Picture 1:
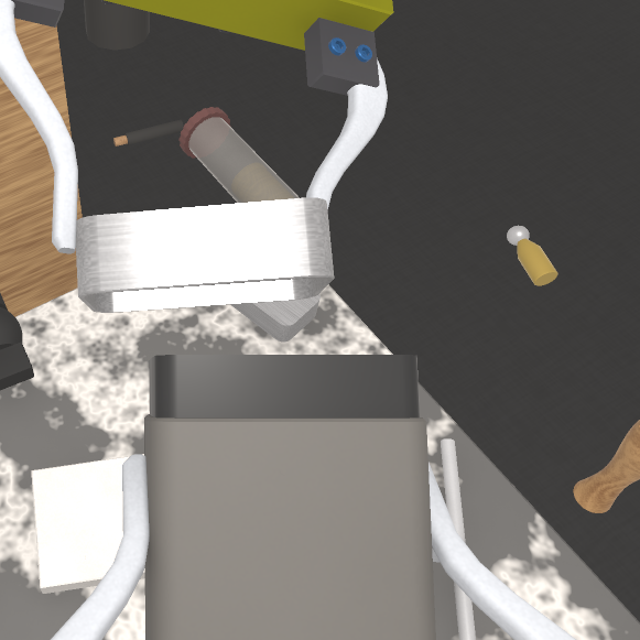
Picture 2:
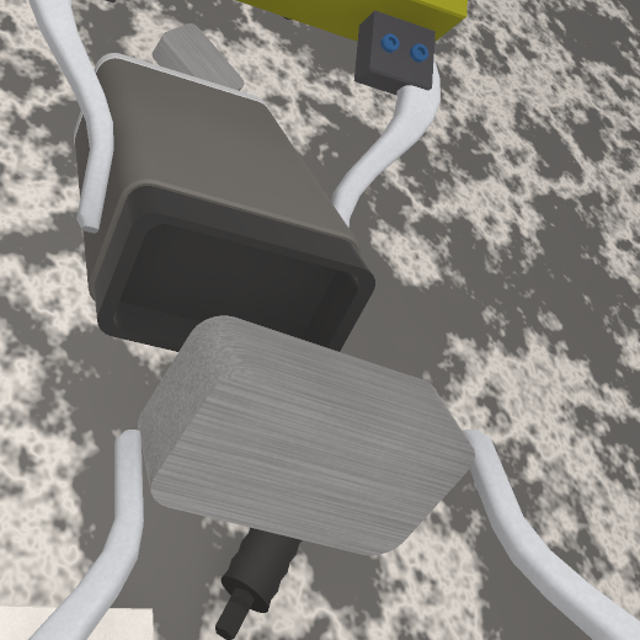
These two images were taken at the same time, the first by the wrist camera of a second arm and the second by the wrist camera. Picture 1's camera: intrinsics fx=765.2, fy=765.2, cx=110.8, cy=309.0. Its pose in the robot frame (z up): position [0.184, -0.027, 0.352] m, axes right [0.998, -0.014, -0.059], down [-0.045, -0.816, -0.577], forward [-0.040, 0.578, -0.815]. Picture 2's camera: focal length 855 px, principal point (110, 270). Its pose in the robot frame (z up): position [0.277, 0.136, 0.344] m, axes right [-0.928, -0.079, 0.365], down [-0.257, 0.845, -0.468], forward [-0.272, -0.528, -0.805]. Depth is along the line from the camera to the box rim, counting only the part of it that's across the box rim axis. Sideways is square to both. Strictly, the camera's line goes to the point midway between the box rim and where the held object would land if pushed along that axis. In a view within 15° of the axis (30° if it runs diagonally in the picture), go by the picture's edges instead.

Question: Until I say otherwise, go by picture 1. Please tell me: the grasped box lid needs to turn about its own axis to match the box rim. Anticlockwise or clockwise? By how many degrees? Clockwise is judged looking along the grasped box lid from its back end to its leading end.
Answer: anticlockwise, 6°
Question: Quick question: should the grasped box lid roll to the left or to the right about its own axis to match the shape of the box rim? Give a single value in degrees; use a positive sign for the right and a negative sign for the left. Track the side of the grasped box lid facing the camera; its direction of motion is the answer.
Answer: 6
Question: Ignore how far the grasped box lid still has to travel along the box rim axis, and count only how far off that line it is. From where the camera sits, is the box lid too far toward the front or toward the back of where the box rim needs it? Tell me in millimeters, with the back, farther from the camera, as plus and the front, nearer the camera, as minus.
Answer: +9.5 mm
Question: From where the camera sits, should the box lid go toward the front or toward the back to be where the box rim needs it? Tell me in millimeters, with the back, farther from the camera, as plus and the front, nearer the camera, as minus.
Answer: -9.5 mm
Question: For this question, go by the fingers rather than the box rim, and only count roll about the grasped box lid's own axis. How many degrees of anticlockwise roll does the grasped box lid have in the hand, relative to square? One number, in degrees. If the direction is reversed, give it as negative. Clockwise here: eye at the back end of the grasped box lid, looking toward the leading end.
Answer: -26
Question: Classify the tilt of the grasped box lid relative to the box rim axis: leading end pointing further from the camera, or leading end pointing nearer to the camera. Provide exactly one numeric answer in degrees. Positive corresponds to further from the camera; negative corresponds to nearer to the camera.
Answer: -2
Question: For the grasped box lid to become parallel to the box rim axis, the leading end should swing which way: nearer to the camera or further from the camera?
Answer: further
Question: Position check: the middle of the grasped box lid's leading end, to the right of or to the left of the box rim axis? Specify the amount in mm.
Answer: left, 14.3 mm
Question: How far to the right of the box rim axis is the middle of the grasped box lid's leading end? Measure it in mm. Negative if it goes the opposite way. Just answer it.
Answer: -14.3
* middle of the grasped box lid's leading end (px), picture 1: (203, 296)
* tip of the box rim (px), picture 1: (274, 358)
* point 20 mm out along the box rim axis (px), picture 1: (271, 259)
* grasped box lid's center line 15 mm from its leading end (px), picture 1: (198, 229)
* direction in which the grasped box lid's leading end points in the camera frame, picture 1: [0.05, 0.99, -0.14]
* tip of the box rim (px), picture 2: (236, 303)
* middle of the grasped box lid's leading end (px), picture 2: (288, 410)
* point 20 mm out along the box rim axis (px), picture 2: (259, 365)
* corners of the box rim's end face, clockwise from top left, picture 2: (138, 207), (383, 273), (320, 385), (91, 331)
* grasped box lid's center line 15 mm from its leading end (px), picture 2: (313, 469)
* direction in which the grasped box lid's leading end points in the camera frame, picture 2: [-0.11, -0.54, 0.83]
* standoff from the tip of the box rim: 13.9 mm
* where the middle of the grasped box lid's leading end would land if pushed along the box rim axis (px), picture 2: (271, 365)
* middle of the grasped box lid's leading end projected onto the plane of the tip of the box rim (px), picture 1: (204, 360)
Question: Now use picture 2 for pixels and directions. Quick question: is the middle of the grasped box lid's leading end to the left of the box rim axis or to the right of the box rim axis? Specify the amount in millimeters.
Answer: right, 2.0 mm
